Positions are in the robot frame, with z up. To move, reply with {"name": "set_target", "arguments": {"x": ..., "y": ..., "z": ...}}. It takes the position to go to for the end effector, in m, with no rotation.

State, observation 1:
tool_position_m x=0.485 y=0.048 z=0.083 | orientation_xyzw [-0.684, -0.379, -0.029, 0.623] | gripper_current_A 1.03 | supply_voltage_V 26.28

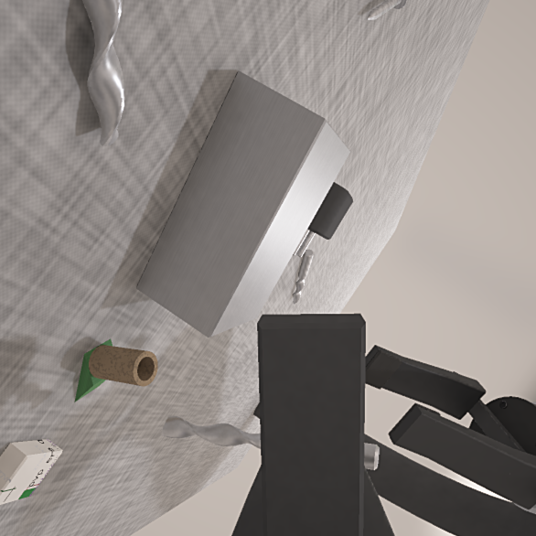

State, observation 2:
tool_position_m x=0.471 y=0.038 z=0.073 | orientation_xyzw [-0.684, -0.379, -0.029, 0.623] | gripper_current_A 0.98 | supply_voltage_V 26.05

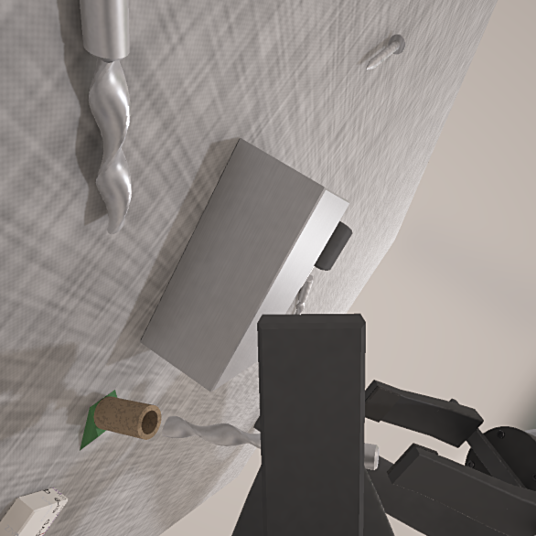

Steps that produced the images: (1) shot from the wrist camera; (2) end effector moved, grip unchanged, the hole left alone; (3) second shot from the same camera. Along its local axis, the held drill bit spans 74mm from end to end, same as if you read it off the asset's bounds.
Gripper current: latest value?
0.98 A
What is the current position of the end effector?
x=0.471 y=0.038 z=0.073
